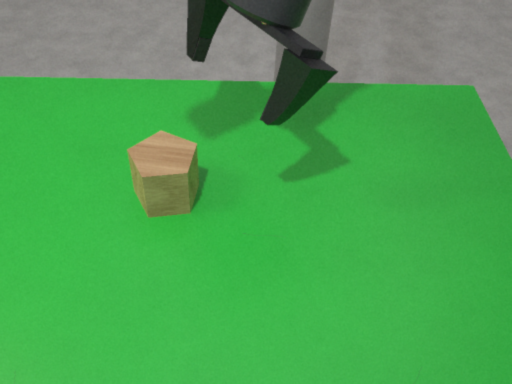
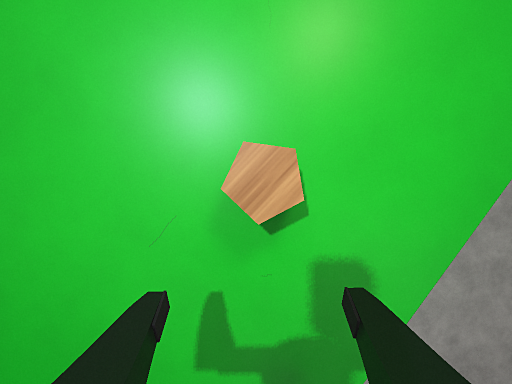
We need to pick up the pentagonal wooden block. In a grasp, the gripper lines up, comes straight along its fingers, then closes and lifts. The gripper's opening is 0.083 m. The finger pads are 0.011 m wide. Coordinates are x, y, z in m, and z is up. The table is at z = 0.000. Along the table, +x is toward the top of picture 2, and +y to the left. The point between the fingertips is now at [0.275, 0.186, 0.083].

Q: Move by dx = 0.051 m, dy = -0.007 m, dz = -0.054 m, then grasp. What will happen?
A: It's held firmly, and lifts cleanly.

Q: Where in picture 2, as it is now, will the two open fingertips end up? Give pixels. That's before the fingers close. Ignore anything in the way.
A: [202, 187] and [328, 185]
